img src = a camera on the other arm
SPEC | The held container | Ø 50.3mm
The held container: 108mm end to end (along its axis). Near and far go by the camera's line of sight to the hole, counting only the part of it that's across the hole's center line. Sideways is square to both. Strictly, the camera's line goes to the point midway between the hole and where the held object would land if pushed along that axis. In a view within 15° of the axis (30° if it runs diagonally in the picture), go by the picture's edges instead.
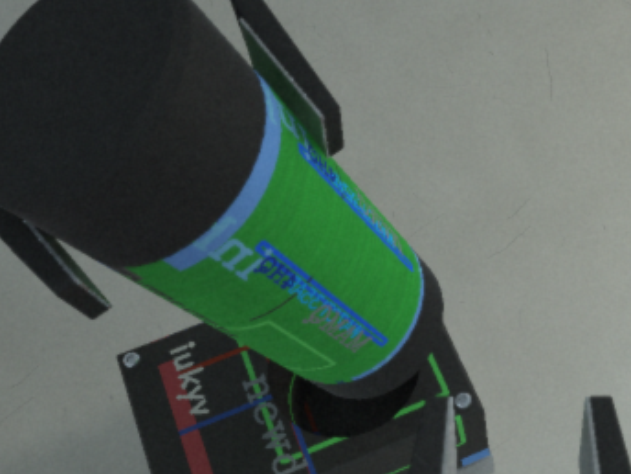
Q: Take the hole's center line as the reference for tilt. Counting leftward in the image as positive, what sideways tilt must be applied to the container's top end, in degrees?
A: -17°
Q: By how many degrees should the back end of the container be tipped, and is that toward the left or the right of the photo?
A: 17°, toward the right.
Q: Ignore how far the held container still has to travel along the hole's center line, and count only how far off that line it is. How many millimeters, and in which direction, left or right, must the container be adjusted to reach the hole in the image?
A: 14.3 mm, left
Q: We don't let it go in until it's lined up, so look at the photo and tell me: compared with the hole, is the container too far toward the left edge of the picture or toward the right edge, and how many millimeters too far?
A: Toward the right edge, 14.3 mm
